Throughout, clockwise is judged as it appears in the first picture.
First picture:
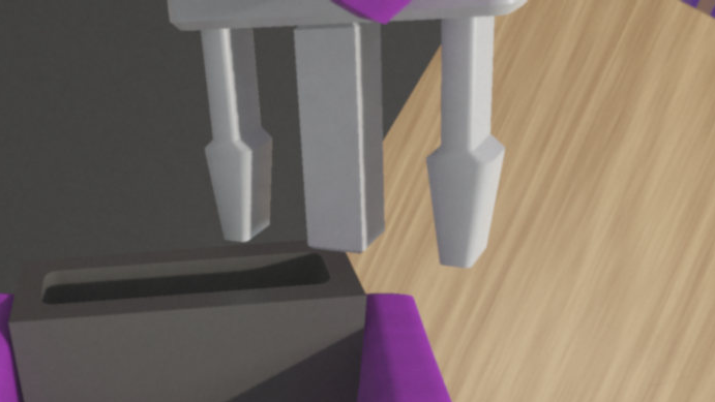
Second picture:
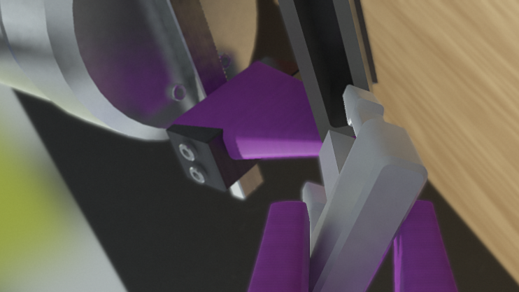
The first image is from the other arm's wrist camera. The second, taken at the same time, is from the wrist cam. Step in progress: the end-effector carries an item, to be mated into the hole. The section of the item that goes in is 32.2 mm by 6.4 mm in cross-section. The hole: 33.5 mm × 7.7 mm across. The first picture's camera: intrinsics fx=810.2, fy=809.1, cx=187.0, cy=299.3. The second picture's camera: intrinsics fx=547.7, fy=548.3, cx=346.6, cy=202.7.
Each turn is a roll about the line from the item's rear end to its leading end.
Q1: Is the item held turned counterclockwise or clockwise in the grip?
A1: clockwise
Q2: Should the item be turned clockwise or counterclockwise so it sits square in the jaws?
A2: counterclockwise
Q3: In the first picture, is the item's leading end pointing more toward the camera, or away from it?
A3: away
